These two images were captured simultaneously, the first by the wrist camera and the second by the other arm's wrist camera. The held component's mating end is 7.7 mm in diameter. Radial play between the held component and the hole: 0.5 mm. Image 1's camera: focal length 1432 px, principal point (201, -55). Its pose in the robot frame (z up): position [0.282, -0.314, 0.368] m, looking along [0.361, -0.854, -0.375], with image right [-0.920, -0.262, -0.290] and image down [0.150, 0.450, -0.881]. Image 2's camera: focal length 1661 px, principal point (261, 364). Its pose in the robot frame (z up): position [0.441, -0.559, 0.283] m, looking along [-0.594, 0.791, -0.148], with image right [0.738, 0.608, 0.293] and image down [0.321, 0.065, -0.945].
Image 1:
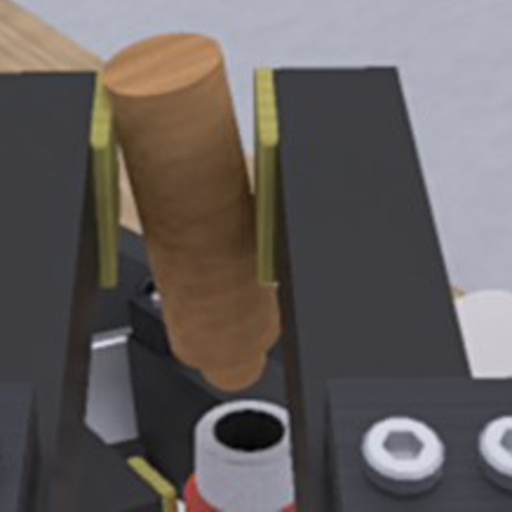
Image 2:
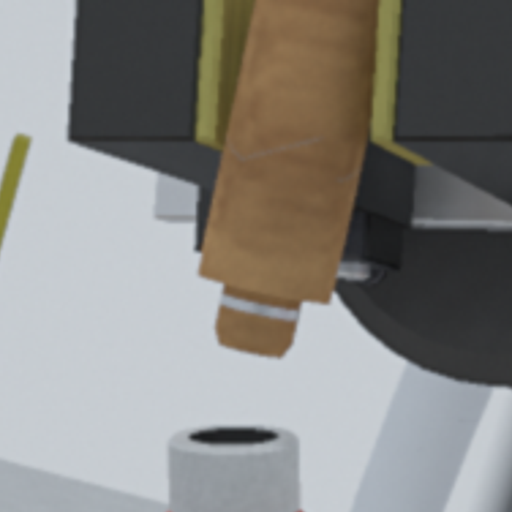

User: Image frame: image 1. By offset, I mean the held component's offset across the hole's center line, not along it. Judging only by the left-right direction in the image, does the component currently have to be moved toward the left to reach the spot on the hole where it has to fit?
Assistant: No
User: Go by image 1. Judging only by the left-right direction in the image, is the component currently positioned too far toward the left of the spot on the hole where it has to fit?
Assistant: Yes
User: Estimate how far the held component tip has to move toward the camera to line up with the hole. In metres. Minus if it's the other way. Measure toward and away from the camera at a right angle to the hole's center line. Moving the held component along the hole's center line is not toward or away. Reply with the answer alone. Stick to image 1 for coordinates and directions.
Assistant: -0.0007
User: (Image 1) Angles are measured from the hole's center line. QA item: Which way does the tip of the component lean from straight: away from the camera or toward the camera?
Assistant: The tip leans 8° away from the camera.
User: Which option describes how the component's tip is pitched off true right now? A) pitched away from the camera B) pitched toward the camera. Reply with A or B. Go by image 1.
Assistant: A
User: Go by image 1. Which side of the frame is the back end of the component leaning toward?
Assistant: Left
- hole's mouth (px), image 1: (249, 430)
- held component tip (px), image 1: (235, 371)
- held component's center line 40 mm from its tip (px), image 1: (164, 74)
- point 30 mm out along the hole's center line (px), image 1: (248, 196)
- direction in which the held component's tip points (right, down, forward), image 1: [0.20, 0.90, 0.40]
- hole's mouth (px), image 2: (233, 436)
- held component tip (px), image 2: (250, 351)
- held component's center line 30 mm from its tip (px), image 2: (319, 36)
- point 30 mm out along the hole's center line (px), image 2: (229, 118)
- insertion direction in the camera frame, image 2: [0.01, 0.99, 0.16]
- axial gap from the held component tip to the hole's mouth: 0.0082 m
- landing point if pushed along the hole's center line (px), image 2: (251, 436)
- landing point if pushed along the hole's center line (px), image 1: (235, 433)
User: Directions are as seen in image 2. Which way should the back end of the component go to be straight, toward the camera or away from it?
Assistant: Toward the camera, by 3°.
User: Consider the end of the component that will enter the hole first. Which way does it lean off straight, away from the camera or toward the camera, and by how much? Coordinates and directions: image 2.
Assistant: Toward the camera, 3°
